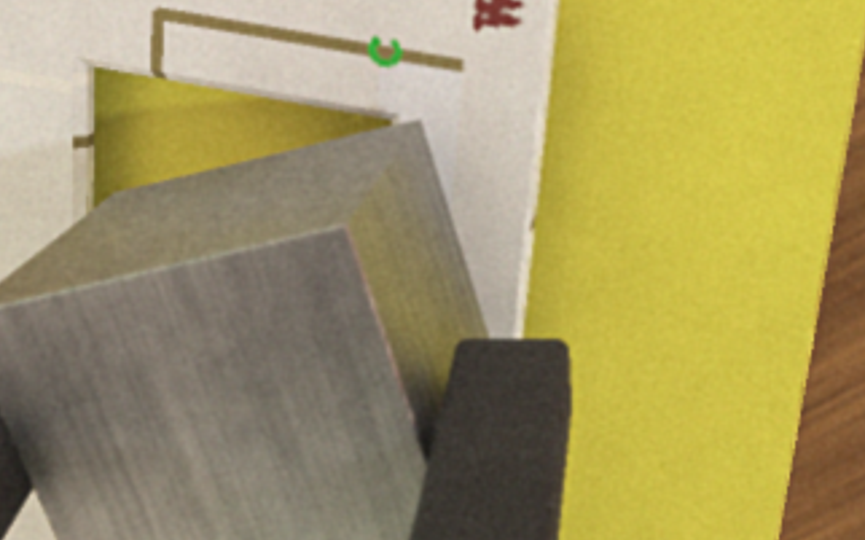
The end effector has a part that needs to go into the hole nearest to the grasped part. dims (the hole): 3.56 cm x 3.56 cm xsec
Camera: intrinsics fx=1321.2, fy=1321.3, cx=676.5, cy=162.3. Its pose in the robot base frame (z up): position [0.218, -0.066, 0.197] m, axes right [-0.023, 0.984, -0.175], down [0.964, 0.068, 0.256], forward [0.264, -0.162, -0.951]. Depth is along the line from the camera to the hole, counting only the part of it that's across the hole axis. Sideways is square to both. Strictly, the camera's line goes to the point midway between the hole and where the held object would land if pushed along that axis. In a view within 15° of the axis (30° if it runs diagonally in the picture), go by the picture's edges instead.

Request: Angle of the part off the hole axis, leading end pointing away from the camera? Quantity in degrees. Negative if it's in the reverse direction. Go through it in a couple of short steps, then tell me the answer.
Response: If it were straight, the part would be seen about 33° from end-on
It's seen about 27° from end-on
Its back end leans 33 - 27 = 6° nearer to the camera, so its leading end points further from the camera
Answer: 6
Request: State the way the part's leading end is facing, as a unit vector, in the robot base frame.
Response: [-0.03, -0.18, -0.98]
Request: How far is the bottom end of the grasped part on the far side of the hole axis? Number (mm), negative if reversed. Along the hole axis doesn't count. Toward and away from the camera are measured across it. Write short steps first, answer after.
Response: Leading end at [318, 299], hole at [226, 247]
Gap along the axis ≈ 8.1 mm
Pushed straight in, it lands at [350, 273]
Its miss has a component of 82.1 px nearer to the camera
Scale that way ≈ 7.88 px/mm
Offset = 82.1 / 7.88 = 10.4 mm
Answer: -10.4
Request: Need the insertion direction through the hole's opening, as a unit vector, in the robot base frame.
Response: [0.00, 0.00, -1.00]
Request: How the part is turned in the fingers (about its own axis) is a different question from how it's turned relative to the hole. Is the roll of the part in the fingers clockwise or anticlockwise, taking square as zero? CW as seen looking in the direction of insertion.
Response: anticlockwise
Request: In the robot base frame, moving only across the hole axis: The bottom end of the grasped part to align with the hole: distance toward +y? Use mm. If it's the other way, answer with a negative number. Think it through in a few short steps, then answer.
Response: Move toward the bottom of the picture ≈ -10.2 mm, along [0.79, 0.61, 0.00]
Move further from the camera ≈ 10.4 mm, along [0.61, -0.79, 0.00]
y: -10.2 × 0.61 + 10.4 × -0.79 = -14.4 mm
Answer: -14.4
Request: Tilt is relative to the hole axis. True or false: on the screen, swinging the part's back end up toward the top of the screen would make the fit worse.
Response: False
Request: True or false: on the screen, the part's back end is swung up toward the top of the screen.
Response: False
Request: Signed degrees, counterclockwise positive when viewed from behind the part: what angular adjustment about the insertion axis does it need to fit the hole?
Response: -21
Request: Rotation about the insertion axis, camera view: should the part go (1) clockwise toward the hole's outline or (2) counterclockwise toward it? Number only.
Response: 1
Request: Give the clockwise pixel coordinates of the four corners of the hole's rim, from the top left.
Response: [81, 66], [388, 121], [367, 422], [80, 361]
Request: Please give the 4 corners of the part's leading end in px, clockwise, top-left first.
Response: [115, 191], [421, 118], [510, 402], [223, 466]
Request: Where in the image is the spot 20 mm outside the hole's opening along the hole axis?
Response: [124, 312]
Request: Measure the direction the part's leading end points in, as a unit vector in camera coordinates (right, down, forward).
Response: [0.00, -0.29, 0.96]
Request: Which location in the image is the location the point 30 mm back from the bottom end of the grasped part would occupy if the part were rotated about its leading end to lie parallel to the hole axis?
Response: [161, 428]
